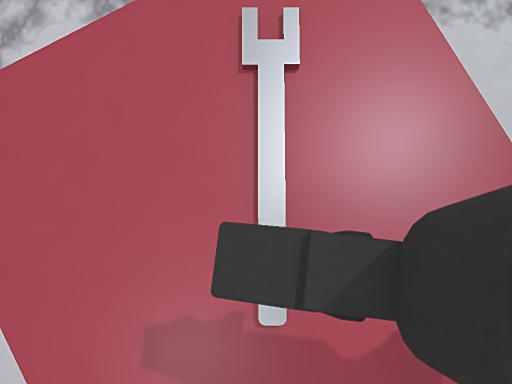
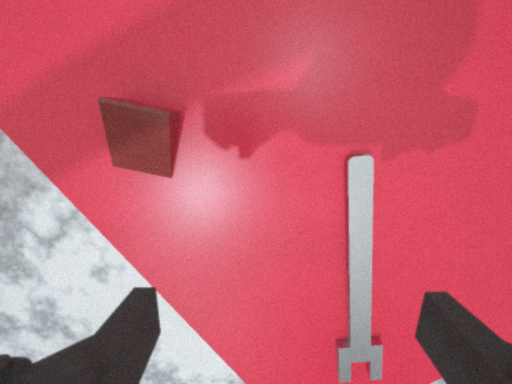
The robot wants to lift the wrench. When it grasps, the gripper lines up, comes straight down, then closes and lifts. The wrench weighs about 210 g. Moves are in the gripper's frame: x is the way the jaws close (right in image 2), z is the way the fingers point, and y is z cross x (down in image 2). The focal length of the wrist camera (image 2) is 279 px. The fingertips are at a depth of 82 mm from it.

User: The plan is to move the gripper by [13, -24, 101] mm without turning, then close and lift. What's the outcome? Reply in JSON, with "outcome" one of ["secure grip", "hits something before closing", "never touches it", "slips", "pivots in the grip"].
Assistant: {"outcome": "hits something before closing"}
